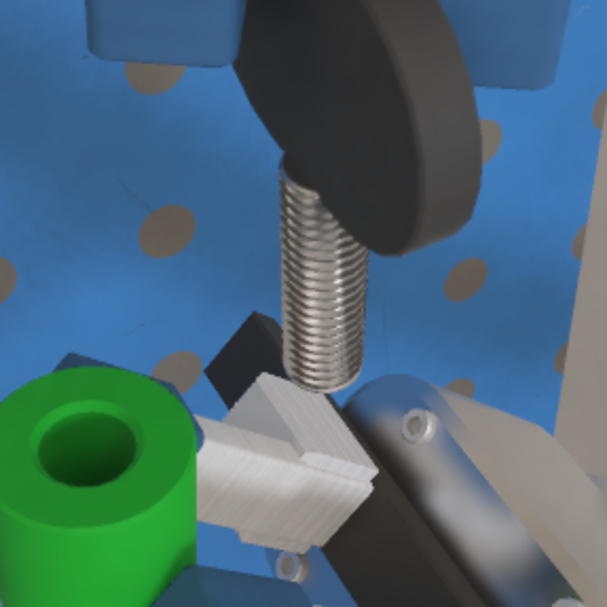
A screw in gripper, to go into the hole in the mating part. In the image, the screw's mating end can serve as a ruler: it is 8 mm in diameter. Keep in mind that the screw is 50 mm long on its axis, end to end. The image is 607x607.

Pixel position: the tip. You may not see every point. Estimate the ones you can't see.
(322, 362)
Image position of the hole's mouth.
(87, 442)
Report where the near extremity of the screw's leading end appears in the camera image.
(325, 394)
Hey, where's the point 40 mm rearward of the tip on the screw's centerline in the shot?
(329, 35)
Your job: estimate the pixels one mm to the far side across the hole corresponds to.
8.3
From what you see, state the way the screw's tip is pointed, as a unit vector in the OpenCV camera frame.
[0.00, 0.66, 0.75]
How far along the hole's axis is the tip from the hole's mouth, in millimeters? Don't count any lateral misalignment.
2.3 mm
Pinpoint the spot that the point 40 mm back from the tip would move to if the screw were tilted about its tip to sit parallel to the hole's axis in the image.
(353, 2)
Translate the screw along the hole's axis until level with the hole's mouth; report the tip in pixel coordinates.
(321, 379)
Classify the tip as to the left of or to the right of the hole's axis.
right
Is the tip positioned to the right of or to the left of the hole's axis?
right
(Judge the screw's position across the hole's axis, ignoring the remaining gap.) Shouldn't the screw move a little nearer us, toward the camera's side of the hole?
Yes
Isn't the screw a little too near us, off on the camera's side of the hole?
No
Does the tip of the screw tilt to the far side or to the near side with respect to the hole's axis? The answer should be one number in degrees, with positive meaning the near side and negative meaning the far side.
-6.2
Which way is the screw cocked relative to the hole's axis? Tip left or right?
right
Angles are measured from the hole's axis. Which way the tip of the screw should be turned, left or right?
It should be turned to the left.
